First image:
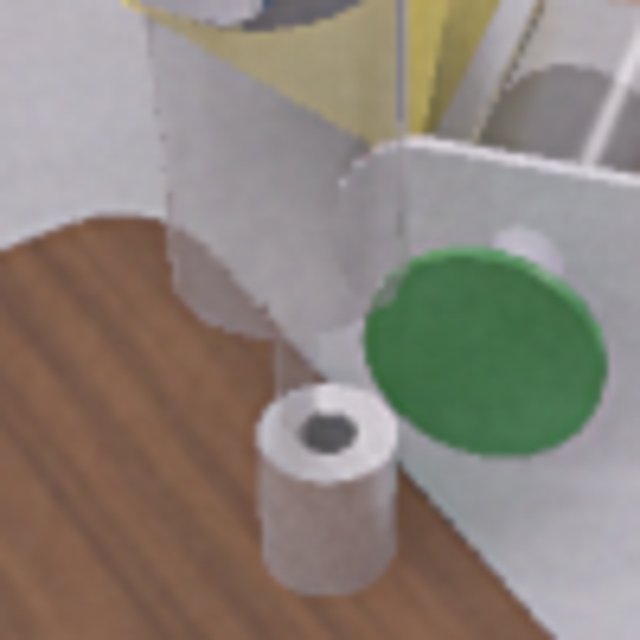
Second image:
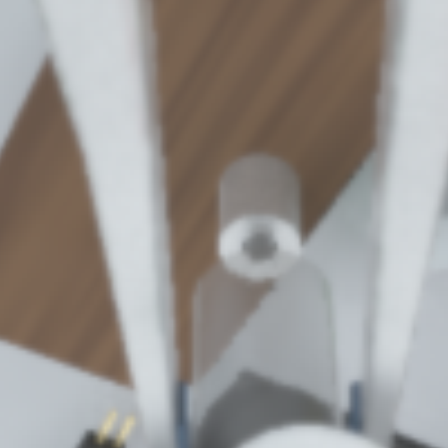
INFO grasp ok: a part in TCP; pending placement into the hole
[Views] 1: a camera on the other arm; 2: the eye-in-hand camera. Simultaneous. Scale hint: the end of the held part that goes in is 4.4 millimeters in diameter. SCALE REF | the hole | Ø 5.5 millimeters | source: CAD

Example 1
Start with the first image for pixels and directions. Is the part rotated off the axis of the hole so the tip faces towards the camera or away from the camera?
Towards
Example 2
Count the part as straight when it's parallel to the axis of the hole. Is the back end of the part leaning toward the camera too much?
No
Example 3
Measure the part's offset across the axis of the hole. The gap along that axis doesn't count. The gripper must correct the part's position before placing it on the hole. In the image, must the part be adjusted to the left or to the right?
To the right
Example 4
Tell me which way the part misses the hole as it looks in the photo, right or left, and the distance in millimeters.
Left, 3 millimeters
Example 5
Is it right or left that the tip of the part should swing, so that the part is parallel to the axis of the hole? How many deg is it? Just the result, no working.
Left, 2°
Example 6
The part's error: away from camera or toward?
Away from the camera.
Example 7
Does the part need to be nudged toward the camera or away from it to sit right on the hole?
Toward it
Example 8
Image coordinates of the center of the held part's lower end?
[298, 418]
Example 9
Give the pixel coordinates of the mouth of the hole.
[327, 432]
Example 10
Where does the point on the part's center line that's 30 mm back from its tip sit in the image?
[281, 115]
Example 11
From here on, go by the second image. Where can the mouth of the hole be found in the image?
[260, 247]
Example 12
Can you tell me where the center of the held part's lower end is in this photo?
[260, 232]
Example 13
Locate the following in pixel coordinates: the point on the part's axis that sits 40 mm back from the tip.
[266, 421]
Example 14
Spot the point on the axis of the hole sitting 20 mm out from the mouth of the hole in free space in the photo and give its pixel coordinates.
[260, 341]
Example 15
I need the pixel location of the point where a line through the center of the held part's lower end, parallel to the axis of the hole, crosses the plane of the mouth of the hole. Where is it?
[260, 231]
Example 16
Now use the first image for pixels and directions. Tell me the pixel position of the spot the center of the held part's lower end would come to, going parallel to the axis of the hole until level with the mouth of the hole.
[298, 420]
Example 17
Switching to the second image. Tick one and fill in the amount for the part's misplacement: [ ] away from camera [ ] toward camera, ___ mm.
Toward camera, 3 mm
